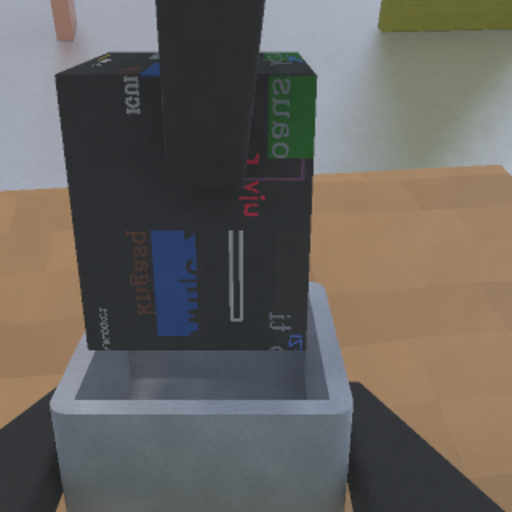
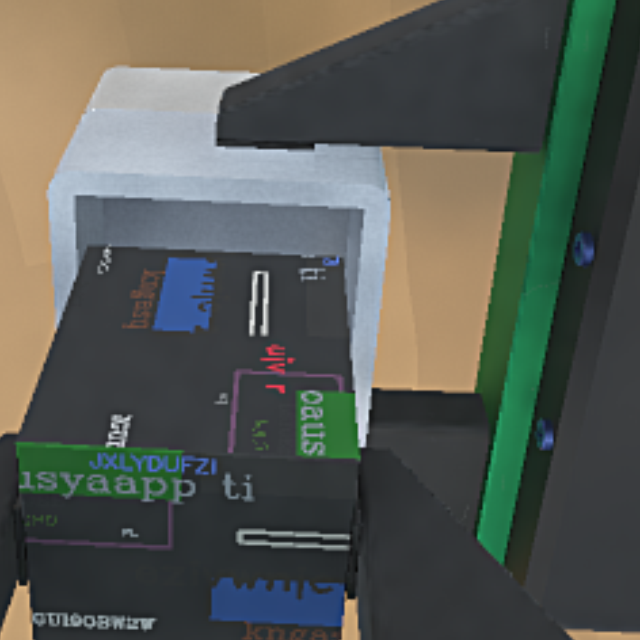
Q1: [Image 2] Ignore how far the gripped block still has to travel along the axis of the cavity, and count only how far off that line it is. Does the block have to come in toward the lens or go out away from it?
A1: in
